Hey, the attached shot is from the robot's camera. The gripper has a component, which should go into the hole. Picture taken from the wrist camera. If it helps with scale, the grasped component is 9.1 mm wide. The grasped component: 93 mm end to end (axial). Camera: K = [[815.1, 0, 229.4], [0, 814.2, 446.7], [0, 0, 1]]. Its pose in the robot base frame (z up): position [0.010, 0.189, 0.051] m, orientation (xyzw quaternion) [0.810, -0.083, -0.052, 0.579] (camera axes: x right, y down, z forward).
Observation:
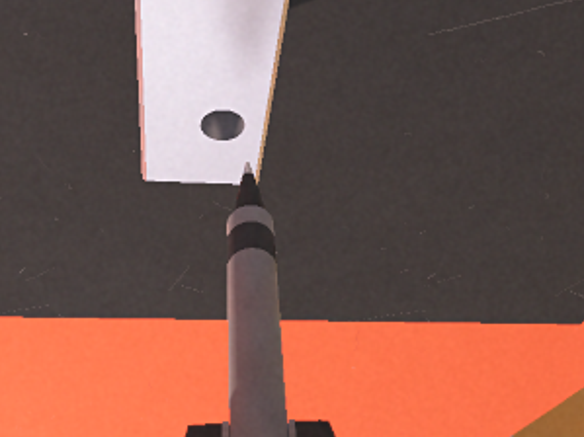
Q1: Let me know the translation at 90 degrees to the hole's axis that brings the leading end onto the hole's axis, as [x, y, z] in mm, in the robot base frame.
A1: [-5.4, -0.5, 0.0]
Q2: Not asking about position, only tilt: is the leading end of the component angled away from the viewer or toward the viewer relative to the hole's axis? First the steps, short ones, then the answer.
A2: If it were straight, the component would be seen about 52° from end-on
It's seen about 32° from end-on
Its back end leans 52 - 32 = 20° toward the viewer, so its leading end points away from the viewer
Answer: Away
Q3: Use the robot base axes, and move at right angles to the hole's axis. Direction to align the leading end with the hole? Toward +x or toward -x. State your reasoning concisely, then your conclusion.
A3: Move to the right ≈ -5.3 mm, along [0.98, -0.18, 0.00]
Move away from the viewer ≈ 1.5 mm, along [-0.18, -0.98, 0.00]
x: -5.3 × 0.98 + 1.5 × -0.18 = -5.5 mm
Answer: -x
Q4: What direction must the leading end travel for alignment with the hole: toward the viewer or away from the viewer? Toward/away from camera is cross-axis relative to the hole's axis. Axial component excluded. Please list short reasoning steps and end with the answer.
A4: Leading end at (247, 163), hole at (222, 125)
Gap along the axis ≈ 11.4 mm
Pushed straight in, it lands at (246, 120)
Its miss has a component of 4.8 px toward the viewer
Scale that way ≈ 3.2 px/mm
Offset = 4.8 / 3.2 = 1.5 mm
Answer: Away
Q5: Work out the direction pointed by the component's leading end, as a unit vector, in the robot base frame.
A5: [-0.07, -0.34, -0.94]
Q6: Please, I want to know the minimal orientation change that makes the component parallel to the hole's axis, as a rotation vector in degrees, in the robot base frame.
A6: [20, -4, 0]
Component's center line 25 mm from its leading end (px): (250, 235)
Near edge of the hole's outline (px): (222, 109)
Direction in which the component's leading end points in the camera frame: [-0.01, -0.77, 0.63]
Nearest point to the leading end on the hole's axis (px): (223, 168)
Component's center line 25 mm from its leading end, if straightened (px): (249, 266)
